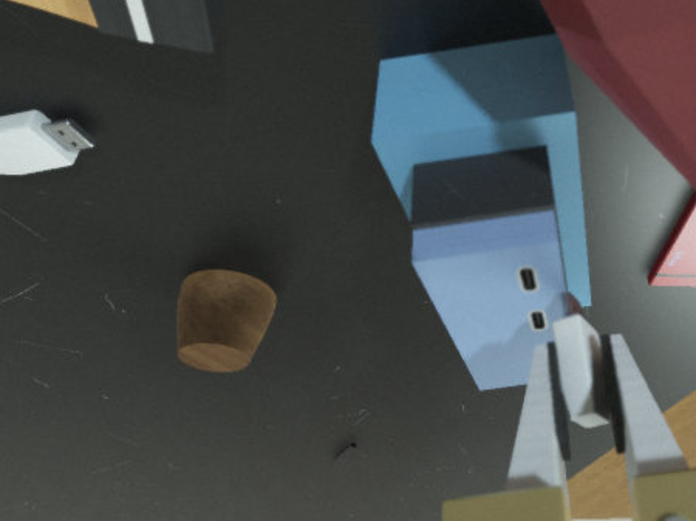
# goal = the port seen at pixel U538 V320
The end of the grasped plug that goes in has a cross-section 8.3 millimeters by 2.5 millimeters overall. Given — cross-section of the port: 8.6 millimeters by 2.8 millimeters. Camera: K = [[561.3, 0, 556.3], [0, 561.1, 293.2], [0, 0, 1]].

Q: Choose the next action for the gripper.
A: Swing the grasped plug's rear end 6 degrees toward the camera, pivoting on its tip. Twist it 18 degrees clockwise, as seen from its rear end. Move the grasped plug 8 mm left and 9 mm away from the camera. Then guide it straight in.

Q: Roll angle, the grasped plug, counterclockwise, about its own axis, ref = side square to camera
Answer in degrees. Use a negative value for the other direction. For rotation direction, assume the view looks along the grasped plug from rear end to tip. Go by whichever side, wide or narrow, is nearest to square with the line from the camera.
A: 17

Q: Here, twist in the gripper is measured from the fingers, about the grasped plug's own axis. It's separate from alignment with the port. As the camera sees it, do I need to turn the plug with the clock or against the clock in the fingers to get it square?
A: with

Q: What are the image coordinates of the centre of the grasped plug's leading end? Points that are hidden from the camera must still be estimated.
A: (570, 298)

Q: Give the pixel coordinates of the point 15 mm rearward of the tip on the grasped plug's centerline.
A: (580, 361)

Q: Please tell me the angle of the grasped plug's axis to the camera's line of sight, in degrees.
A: 63

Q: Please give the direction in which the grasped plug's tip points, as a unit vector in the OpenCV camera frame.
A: [-0.13, -0.88, 0.46]

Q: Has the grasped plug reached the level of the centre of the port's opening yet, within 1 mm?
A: Yes

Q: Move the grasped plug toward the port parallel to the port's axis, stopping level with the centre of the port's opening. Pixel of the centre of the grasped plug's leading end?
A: (570, 296)

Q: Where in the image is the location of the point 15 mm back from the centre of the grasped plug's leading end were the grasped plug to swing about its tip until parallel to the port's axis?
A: (579, 359)
